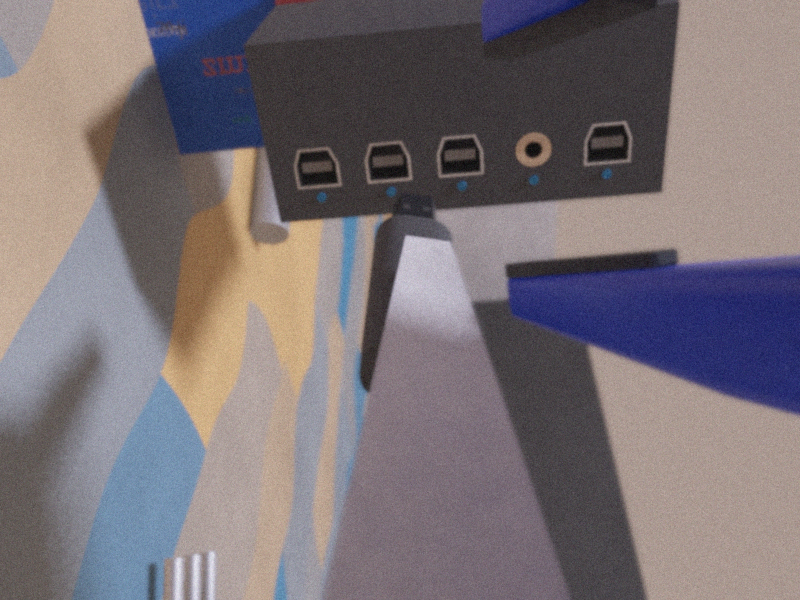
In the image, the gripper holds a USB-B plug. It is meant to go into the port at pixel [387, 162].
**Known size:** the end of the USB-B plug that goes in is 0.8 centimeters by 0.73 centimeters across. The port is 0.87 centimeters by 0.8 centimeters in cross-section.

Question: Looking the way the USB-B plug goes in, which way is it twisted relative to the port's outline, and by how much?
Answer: Clockwise, 14.0°

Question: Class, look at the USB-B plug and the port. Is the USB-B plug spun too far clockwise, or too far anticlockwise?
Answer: clockwise

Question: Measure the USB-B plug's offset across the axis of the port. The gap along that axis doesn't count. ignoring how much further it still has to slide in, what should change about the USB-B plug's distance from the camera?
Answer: make it farther

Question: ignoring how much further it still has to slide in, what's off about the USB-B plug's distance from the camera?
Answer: it's too close

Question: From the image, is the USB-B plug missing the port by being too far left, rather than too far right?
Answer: No

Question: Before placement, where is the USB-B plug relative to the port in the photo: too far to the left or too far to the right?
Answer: It's too far to the right.
